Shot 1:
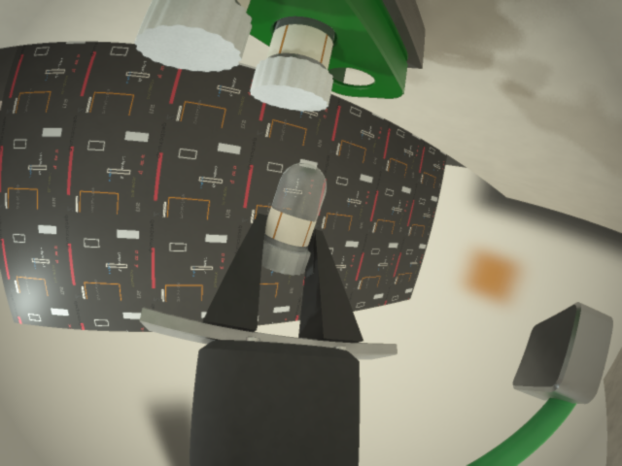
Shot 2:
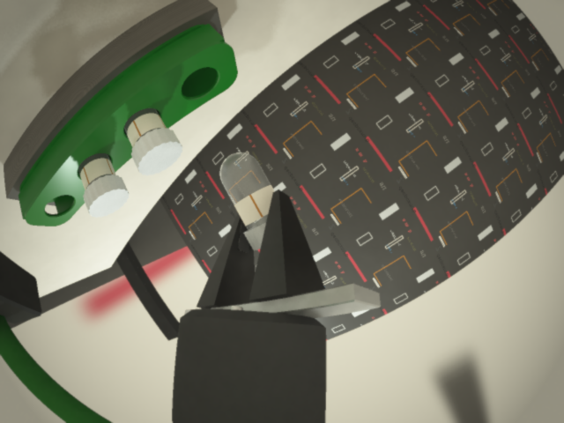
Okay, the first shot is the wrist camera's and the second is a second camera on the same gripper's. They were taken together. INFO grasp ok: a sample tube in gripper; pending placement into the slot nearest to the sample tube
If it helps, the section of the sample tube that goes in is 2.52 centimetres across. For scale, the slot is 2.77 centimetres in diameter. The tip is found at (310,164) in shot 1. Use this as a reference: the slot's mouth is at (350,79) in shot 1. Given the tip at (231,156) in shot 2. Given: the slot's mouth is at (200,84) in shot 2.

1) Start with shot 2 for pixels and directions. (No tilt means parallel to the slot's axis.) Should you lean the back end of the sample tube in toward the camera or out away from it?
toward
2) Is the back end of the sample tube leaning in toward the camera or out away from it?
away
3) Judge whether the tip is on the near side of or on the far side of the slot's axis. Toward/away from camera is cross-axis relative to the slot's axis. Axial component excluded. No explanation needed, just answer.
Far side
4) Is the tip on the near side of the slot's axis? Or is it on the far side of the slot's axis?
Far side
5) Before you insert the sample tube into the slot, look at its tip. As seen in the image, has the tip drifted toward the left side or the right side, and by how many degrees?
The right side, 6 degrees
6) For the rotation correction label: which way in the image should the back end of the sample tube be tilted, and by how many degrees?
Right, 6°
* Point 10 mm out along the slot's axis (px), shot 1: (347,94)
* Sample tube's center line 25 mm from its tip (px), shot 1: (295,208)
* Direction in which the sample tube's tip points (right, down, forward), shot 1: [0.32, -0.93, -0.17]
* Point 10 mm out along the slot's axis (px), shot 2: (207,93)
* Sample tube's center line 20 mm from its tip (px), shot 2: (246,184)
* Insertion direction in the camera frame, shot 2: [-0.57, -0.82, 0.05]
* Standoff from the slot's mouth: 54.1 mm
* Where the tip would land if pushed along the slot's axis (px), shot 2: (191,98)
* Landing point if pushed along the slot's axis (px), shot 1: (328,72)
